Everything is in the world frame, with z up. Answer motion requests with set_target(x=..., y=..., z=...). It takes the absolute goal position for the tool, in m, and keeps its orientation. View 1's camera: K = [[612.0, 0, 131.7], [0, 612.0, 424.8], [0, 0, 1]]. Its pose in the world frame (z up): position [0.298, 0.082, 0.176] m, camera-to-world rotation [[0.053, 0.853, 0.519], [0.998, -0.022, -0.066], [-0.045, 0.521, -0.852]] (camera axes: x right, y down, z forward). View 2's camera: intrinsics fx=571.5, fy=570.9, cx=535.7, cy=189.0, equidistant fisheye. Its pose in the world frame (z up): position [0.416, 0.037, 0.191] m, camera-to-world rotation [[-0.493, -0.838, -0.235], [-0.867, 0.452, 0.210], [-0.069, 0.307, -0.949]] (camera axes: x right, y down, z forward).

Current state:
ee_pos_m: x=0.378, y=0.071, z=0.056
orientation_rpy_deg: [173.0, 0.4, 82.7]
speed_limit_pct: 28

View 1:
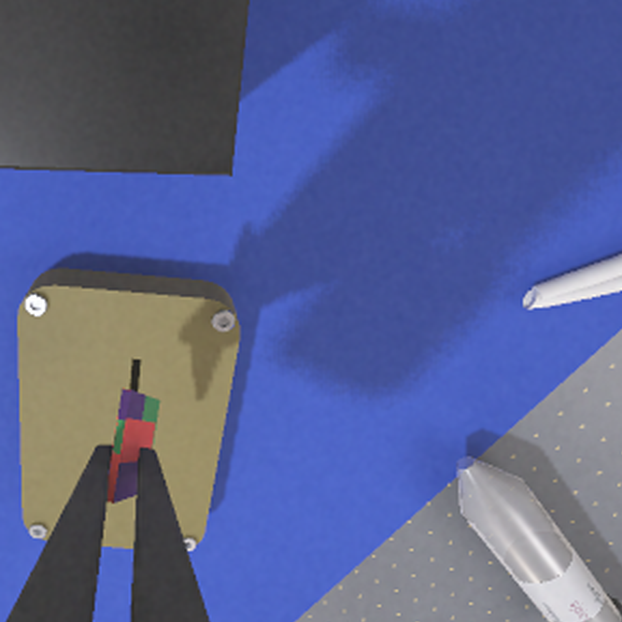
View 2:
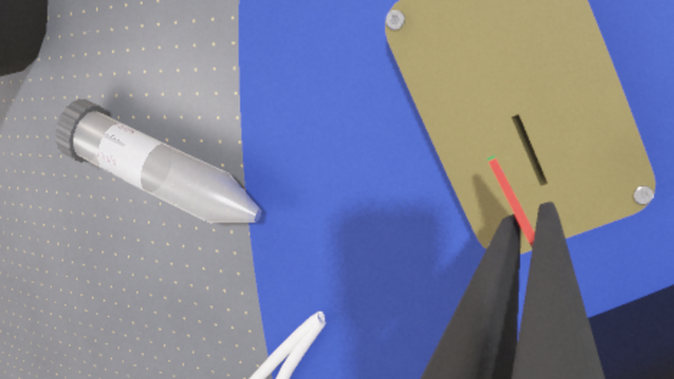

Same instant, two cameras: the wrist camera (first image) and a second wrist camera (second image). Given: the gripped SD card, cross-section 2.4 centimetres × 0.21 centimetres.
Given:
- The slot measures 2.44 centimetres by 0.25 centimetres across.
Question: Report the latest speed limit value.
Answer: 28%
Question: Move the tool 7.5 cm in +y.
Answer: set_target(x=0.378, y=0.146, z=0.056)
